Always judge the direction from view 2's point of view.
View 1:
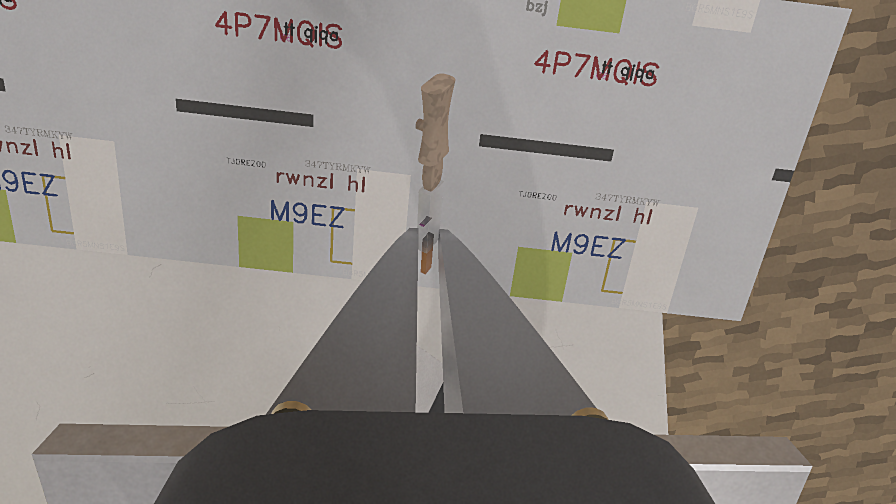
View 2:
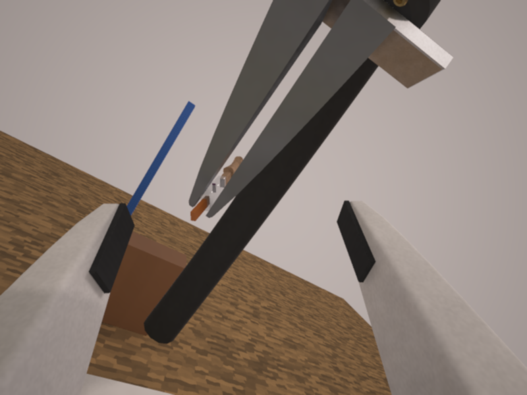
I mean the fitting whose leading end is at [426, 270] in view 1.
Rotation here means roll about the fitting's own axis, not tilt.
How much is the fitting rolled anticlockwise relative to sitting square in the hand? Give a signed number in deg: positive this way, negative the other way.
30
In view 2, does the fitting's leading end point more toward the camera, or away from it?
toward
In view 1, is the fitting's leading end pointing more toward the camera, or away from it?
away
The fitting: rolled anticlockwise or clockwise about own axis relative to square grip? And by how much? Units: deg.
anticlockwise, 30 deg
